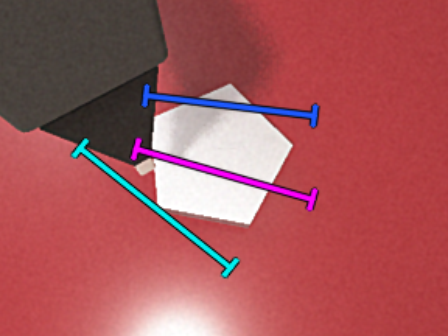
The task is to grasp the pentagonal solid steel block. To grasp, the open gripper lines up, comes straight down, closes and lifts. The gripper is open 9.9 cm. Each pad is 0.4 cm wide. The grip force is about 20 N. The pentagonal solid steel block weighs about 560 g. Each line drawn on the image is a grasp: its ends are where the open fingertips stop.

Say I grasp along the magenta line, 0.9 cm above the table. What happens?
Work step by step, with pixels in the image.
Open fingertips: (136, 149) and (312, 199)
Way in: clear.
The fingers overlap it by 1.0 cm from their tips.
Width at the pads: 6.5 cm
Once gripped, the pads press on it about 20° from head-on.
Weight: about 560 g
Center of mass: (216, 158), 0.7 cm horizontally from the middle of where it's gripped
The pads can hold that.
Answer: It's held firmly, and lifts cleanly.
